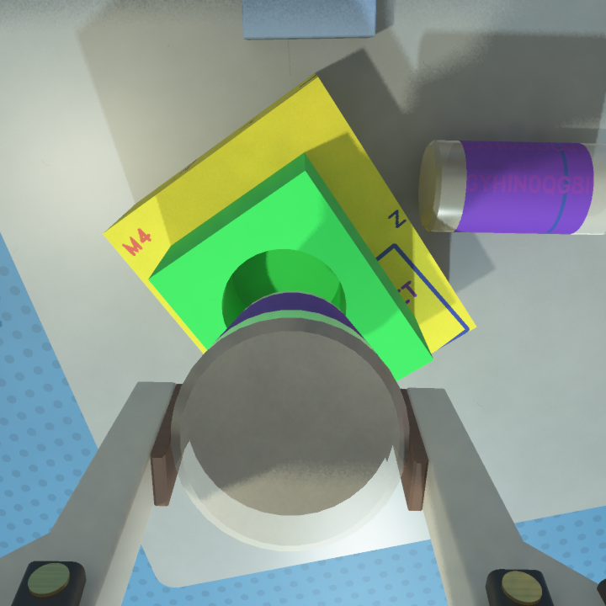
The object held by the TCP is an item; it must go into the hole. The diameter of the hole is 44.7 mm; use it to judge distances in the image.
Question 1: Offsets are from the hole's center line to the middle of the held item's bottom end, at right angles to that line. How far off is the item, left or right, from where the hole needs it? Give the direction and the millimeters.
3.4 mm right

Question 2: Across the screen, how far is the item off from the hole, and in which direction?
3.4 mm to the right

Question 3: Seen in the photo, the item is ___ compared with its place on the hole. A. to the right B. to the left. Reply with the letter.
A

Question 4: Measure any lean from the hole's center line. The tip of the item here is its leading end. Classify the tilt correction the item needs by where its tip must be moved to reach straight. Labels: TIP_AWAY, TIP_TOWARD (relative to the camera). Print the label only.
TIP_TOWARD
